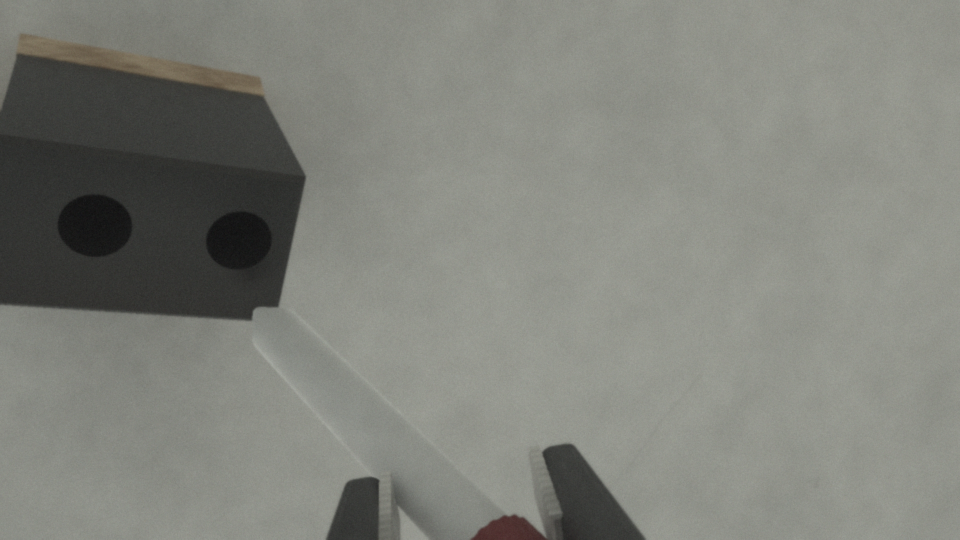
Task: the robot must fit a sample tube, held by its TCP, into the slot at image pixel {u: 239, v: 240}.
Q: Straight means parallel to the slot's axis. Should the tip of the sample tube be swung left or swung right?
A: It should be swung right.
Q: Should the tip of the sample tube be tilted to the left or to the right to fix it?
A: The tip should be tilted to the right.
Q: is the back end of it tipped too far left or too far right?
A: right
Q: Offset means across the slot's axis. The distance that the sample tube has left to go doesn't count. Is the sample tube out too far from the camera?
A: Yes
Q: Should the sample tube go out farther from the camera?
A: No
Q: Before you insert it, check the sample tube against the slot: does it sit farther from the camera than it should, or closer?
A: Farther
